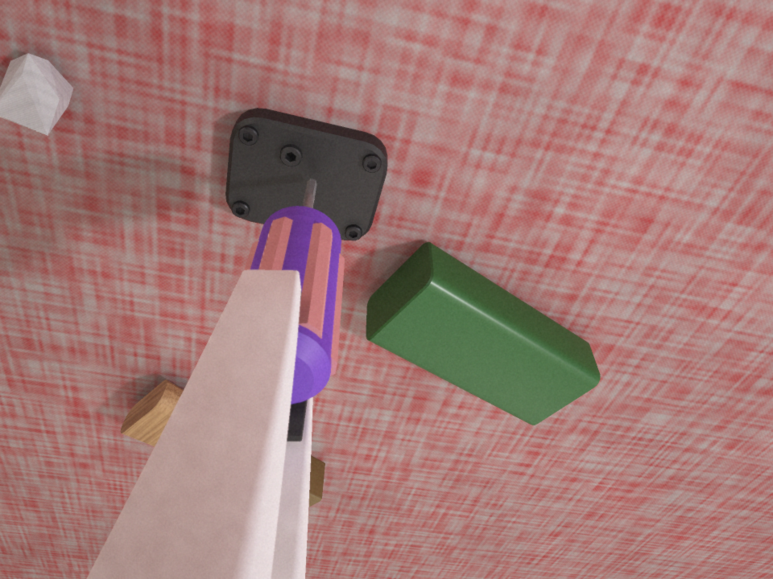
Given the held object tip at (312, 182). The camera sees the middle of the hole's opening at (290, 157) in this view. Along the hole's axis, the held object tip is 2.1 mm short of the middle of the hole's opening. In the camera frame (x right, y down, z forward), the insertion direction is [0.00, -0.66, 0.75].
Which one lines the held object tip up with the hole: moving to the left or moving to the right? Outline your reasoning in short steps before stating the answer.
Tip at (312, 182), hole at (290, 157)
Gap along the axis ≈ 2.1 mm
Pushed straight in, it lands at (312, 179)
Its miss has a component of 26.4 px to the right
Scale that way ≈ 3.36 px/mm
Offset = 26.4 / 3.36 = 7.9 mm
Answer: Left

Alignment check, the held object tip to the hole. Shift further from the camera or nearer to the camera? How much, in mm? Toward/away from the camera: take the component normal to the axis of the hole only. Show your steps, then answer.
Tip at (312, 182), hole at (290, 157)
Gap along the axis ≈ 2.1 mm
Pushed straight in, it lands at (312, 179)
Its miss has a component of 15.3 px further from the camera
Scale that way ≈ 2.87 px/mm
Offset = 15.3 / 2.87 = 5.3 mm
Answer: Nearer, 5.3 mm

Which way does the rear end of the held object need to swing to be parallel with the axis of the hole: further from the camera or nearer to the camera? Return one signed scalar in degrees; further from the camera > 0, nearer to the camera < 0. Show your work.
If it were straight, the held object would be seen about 32° from end-on
It's seen about 27° from end-on
Its rear end leans 32 - 27 = 5° nearer to the camera, so its tip points further from the camera
Answer: +5

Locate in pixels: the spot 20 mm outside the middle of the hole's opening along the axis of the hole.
(281, 193)
